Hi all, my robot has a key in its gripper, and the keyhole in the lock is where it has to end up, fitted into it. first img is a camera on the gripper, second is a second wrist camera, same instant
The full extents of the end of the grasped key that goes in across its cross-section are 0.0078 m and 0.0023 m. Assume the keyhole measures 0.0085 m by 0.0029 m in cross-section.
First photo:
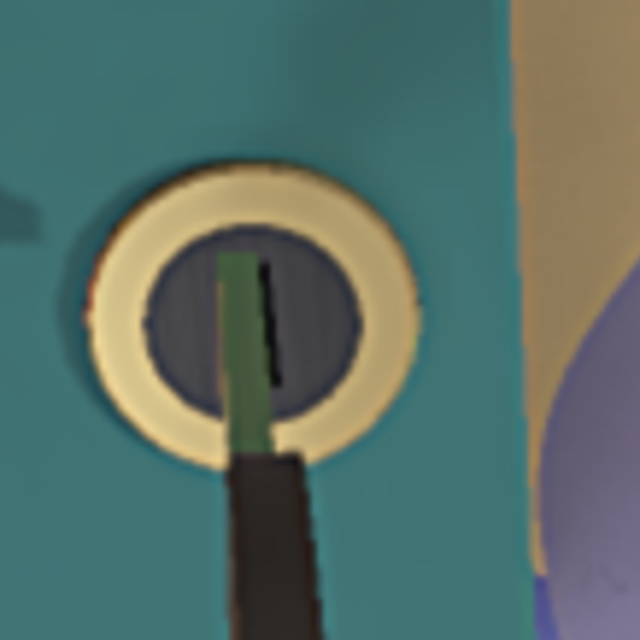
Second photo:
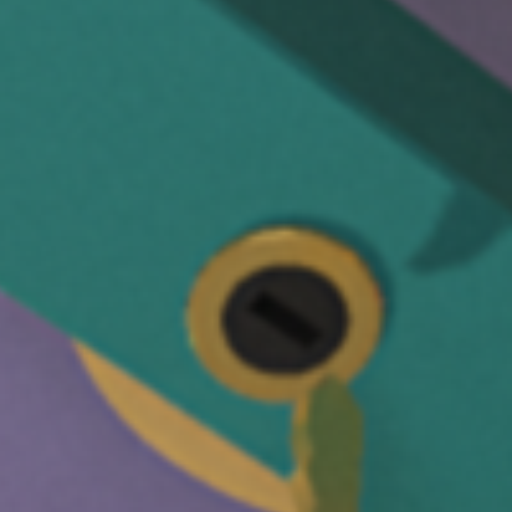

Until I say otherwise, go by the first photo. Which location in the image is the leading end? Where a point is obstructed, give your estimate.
[236, 290]

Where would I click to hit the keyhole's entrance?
[252, 327]

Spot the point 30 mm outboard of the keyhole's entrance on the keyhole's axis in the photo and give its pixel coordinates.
[248, 565]

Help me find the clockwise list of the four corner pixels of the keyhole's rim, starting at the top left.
[222, 266], [269, 261], [281, 386], [236, 390]

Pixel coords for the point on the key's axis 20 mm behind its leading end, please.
[250, 467]

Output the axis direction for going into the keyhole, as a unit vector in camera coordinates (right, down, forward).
[0.01, -0.55, 0.84]

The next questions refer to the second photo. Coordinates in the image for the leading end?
[331, 384]

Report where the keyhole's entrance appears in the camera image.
[285, 320]

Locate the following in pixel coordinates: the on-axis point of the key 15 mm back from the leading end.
[323, 465]

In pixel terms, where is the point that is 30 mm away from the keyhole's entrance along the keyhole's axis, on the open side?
[288, 483]

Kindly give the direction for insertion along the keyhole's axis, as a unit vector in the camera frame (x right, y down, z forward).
[-0.04, -0.34, 0.94]

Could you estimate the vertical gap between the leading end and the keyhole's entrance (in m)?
0.0075

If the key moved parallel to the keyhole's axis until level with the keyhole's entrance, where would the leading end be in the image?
[329, 347]

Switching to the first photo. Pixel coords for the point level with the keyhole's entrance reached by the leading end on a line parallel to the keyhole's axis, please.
[237, 241]

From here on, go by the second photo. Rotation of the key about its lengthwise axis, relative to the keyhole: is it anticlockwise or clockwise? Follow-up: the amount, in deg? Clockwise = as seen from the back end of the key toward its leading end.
5° clockwise

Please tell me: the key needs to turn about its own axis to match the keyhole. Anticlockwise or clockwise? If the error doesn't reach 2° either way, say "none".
anticlockwise

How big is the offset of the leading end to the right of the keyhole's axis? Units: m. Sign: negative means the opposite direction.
0.0046

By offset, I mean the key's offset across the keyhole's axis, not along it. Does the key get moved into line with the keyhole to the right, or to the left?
left

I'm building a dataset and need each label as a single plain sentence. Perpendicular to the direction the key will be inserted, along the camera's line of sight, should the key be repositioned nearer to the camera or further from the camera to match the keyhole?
It should be repositioned nearer to the camera.

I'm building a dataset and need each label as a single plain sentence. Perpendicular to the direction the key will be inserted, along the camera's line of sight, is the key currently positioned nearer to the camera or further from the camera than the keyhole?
It is positioned further from the camera.

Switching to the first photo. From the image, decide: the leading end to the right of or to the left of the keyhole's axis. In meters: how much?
0.0010 m left
